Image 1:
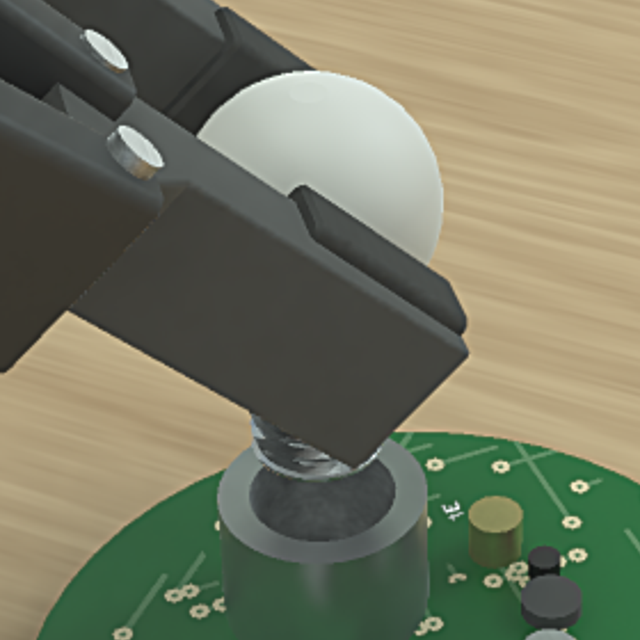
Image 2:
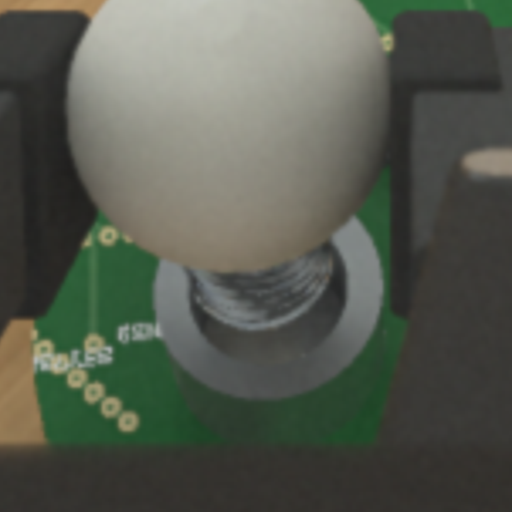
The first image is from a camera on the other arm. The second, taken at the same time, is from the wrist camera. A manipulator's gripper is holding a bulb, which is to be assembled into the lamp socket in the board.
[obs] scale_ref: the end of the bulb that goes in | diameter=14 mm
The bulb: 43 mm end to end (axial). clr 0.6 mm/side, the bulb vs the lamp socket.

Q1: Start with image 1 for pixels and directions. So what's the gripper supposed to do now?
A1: It's lined up and straight, so guide it straight in.
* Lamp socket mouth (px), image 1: [322, 491]
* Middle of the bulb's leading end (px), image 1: [318, 441]
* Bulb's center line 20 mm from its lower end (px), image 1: [313, 285]
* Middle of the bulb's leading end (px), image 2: [259, 261]
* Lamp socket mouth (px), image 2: [268, 287]
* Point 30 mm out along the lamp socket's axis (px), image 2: [244, 143]
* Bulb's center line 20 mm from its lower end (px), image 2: [242, 162]
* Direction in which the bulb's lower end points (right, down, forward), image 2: [0.00, 0.60, 0.80]
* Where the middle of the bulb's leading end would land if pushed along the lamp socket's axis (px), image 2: [264, 289]
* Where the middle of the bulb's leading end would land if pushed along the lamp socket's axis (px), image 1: [319, 490]
